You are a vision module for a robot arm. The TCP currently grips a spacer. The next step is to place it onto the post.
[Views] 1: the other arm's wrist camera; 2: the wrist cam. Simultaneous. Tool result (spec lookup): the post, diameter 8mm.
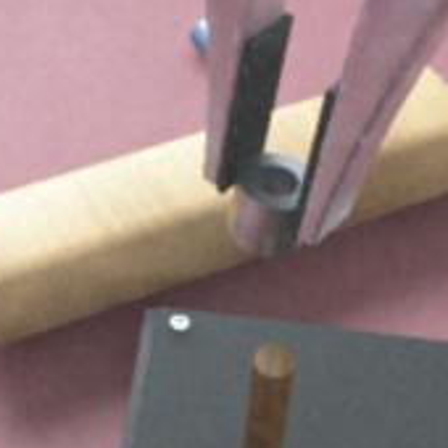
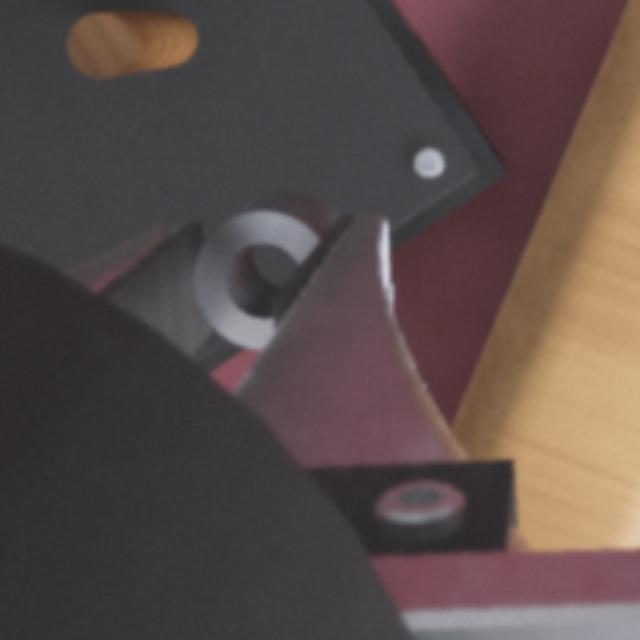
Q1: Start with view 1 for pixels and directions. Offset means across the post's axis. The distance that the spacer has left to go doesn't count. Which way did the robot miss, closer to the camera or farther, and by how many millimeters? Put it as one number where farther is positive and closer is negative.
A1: +34 mm
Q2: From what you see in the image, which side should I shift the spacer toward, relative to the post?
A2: The right
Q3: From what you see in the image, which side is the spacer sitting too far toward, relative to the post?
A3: The left
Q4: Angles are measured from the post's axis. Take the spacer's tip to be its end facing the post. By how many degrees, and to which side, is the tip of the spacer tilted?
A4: 5° to the left
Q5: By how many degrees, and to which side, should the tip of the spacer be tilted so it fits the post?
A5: 5° to the right
